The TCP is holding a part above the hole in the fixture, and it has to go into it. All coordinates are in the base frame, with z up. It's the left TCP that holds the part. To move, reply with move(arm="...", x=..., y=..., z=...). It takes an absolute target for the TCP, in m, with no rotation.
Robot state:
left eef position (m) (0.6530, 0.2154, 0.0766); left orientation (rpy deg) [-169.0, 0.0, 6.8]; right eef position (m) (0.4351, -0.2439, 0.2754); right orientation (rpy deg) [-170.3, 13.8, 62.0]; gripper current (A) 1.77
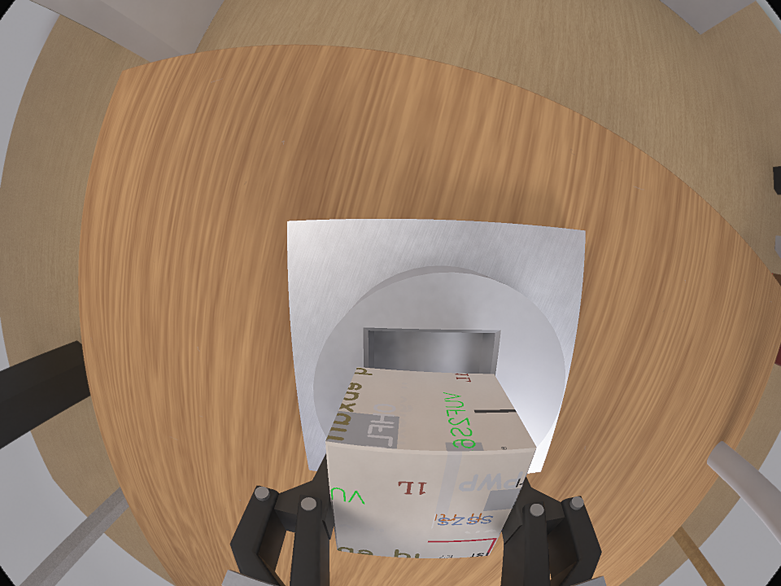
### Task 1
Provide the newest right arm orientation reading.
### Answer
[-170.3, 13.8, 62.0]
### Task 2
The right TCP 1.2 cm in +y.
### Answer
move(arm="right", x=0.4351, y=-0.2319, z=0.2754)
